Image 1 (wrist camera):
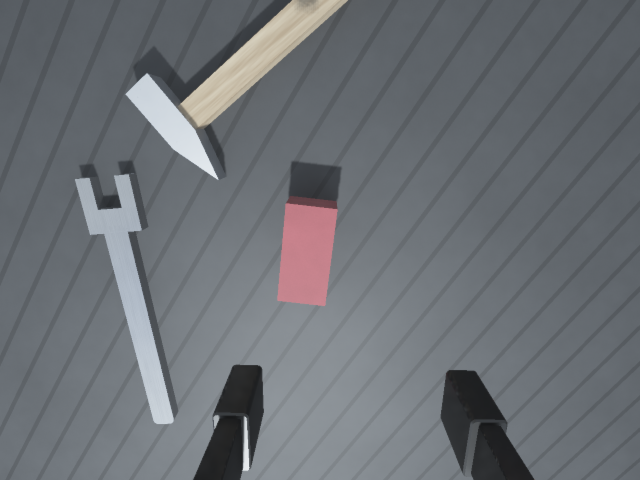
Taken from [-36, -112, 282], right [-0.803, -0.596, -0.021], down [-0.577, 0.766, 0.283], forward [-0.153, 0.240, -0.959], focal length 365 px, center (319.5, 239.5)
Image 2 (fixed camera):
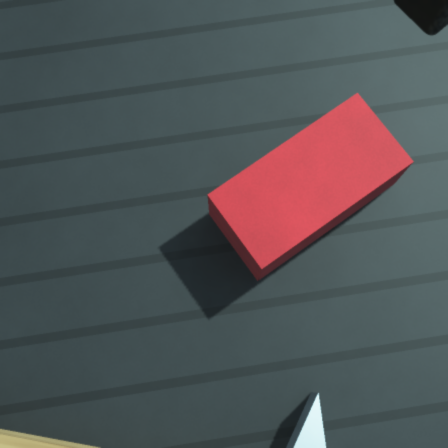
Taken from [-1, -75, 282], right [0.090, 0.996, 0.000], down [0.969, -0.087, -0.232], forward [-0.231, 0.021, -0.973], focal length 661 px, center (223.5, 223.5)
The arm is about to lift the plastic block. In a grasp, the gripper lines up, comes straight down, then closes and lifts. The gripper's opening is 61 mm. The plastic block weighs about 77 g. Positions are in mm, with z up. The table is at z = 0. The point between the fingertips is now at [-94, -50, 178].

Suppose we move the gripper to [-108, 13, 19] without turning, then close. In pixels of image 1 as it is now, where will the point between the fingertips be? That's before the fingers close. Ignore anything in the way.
[305, 317]

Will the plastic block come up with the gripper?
No
